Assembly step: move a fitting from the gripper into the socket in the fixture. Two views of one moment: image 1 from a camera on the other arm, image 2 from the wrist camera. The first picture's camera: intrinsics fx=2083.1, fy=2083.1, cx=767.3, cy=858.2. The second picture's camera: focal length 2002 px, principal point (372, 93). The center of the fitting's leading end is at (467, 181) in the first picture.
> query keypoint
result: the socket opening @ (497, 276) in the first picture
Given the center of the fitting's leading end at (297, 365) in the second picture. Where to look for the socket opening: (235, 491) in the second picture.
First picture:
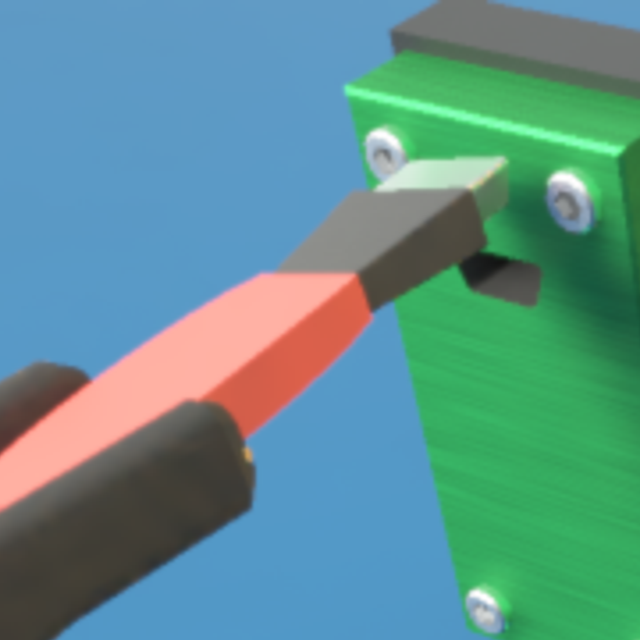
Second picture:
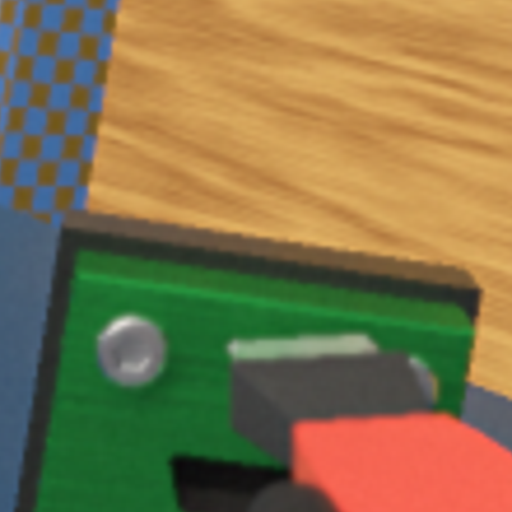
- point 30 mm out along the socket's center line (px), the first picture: (284, 427)
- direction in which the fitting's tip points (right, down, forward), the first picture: [0.45, -0.62, 0.64]
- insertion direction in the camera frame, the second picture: [-0.12, -0.12, 0.99]
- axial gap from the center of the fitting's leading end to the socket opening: 4 mm
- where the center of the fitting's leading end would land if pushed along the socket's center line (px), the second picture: (293, 351)
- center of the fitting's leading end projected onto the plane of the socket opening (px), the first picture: (497, 161)
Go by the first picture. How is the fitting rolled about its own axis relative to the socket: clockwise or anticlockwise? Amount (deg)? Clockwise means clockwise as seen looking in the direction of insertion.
anticlockwise, 10 deg
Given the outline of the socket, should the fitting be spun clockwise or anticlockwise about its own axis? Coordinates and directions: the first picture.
clockwise
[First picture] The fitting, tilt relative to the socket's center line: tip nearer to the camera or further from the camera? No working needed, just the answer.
further
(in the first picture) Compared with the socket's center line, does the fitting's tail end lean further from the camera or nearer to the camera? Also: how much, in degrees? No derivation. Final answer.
nearer, 7 deg
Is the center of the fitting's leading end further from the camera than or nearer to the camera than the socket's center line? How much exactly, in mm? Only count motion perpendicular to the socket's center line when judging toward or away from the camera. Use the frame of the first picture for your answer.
nearer, 9 mm
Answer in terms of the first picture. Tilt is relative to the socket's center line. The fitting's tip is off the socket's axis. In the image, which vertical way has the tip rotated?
Up
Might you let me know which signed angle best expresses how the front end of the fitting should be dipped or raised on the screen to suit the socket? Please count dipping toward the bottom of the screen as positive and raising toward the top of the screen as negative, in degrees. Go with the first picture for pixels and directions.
+3°
